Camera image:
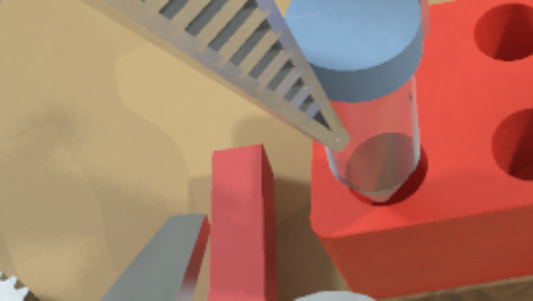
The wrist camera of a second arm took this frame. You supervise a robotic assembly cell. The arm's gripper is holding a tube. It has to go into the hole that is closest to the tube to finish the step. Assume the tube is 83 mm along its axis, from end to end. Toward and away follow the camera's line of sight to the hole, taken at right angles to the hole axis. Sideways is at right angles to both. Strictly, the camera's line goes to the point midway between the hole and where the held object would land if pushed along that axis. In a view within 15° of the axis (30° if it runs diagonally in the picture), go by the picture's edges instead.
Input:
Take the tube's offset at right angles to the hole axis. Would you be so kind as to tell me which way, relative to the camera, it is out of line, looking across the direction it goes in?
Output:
Toward the camera
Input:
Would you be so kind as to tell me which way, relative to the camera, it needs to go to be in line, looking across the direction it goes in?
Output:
Away from the camera
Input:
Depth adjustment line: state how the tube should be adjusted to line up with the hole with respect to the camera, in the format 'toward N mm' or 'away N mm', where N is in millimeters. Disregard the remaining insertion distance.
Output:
away 9.1 mm
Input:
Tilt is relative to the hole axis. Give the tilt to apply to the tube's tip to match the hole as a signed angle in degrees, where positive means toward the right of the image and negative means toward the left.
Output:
+7°
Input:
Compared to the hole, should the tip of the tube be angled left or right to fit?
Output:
Right.
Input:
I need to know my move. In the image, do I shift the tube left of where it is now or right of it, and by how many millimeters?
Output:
Right of it, 4.7 mm
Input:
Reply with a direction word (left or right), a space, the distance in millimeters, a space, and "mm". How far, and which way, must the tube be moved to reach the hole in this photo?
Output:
right 4.7 mm
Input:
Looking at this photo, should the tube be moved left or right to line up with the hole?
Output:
It should be moved right.
